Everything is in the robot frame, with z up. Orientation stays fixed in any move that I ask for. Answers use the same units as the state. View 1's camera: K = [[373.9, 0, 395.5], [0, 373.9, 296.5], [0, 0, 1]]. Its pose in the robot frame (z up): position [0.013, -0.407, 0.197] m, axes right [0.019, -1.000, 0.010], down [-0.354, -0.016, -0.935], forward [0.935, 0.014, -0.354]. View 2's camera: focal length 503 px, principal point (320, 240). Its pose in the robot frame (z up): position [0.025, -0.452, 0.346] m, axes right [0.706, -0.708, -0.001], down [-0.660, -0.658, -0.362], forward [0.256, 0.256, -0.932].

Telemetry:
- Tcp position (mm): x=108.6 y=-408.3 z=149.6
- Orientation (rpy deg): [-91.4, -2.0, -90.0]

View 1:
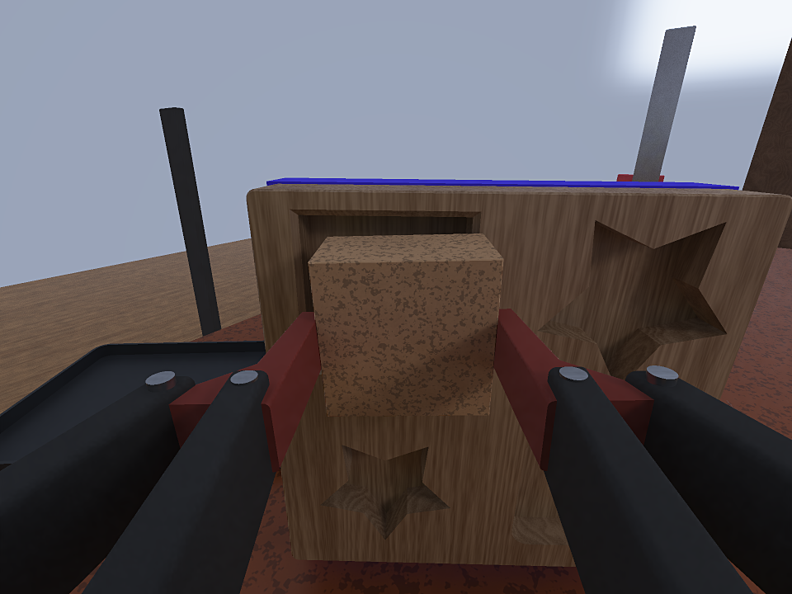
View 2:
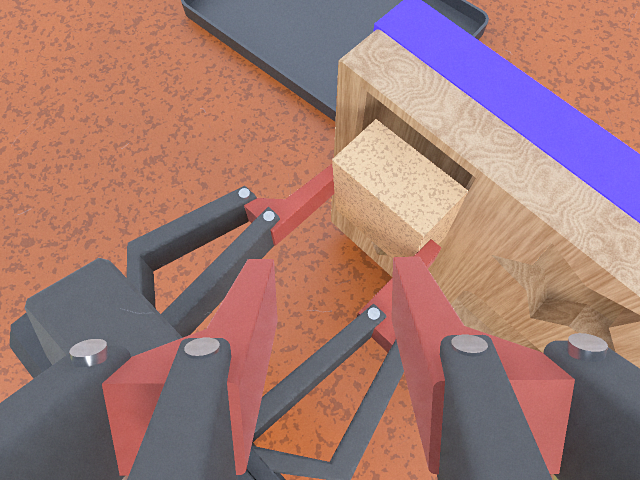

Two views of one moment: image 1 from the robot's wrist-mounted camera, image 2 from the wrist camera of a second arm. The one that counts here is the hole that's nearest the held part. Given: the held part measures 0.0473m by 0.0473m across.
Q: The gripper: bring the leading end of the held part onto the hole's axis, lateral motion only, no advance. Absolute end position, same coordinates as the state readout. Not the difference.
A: x=108.6 y=-401.4 z=150.9

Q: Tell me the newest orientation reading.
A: [-91.4, -2.0, -90.0]
